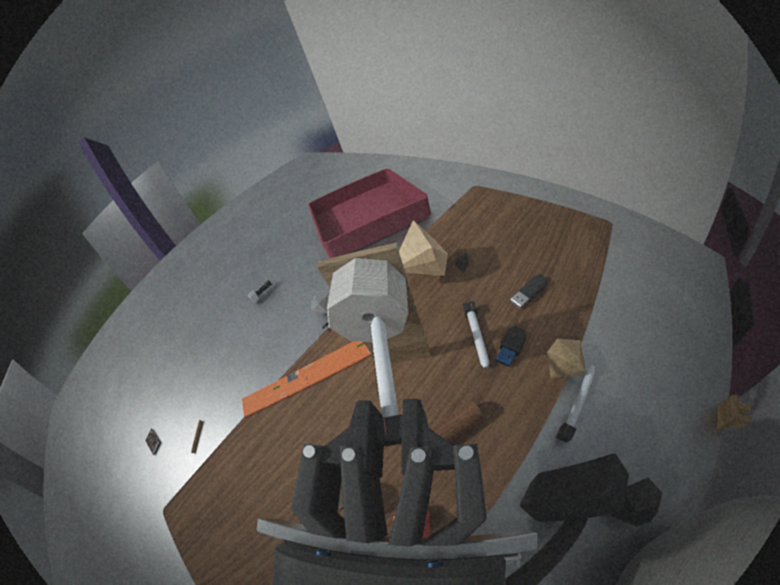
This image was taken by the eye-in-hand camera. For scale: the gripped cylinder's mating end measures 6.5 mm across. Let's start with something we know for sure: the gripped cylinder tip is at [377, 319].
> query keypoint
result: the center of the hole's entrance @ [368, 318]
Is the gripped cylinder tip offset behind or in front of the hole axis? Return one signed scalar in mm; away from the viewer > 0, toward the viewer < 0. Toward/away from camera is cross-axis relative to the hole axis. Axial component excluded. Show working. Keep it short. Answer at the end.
Tip at [377, 319], hole at [368, 318]
Gap along the axis ≈ 1.8 mm
Pushed straight in, it lands at [377, 316]
Its miss has a component of 1.9 px toward the viewer
Scale that way ≈ 1.24 px/mm
Offset = 1.9 / 1.24 = 1.5 mm
Answer: -1.5
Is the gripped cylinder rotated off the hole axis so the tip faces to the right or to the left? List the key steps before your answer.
Tip at [377, 319]
50 mm back along its center line: [390, 416]
If it were straight, that would be at [376, 418]
The difference has a component of 14.2 px to the right
At about 2.54 px/mm, that's 14.2 / 2.54 = 5.6 mm
Its tail end leans asin(5.6 / 50) = 6° that way, so its tip points to the left
Answer: Left
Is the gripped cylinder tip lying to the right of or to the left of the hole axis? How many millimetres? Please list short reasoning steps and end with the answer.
Tip at [377, 319], hole at [368, 318]
Gap along the axis ≈ 1.8 mm
Pushed straight in, it lands at [377, 316]
Its miss has a component of 8.1 px to the right
Scale that way ≈ 2.01 px/mm
Offset = 8.1 / 2.01 = 4.0 mm
Answer: Right, 4.0 mm
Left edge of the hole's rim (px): [362, 317]
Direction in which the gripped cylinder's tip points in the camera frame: [-0.13, -0.73, 0.67]
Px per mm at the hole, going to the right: 2.0
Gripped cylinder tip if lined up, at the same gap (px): [368, 320]
